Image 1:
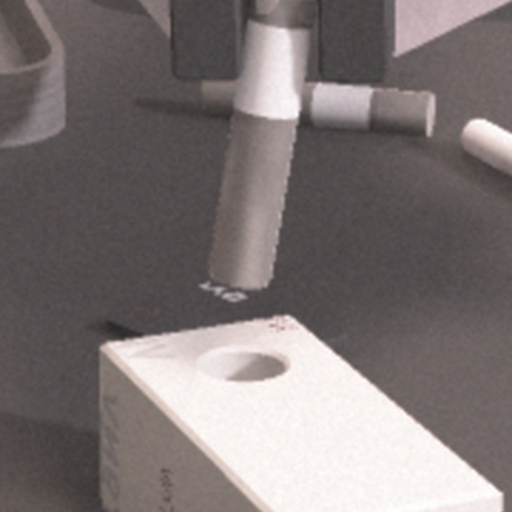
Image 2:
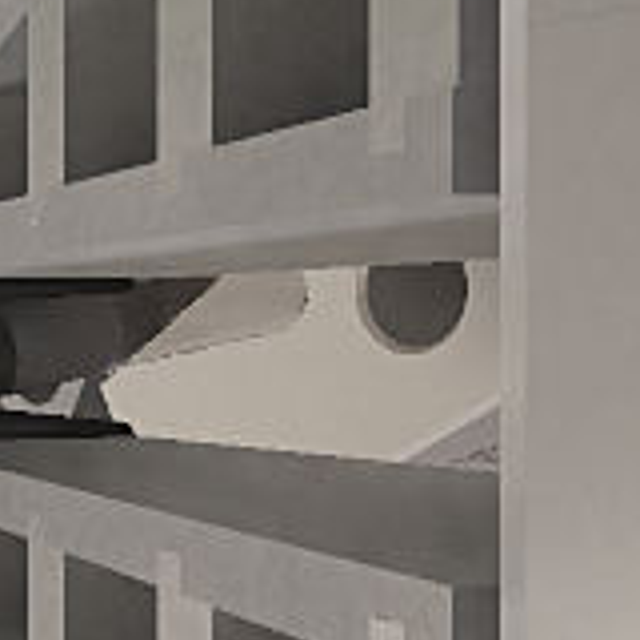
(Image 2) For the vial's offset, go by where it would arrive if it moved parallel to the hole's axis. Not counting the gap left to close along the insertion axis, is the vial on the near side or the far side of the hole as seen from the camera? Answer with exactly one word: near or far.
far
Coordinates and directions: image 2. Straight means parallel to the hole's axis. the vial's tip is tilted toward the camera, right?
no
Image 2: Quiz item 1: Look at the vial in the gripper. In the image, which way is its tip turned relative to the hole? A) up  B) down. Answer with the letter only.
A
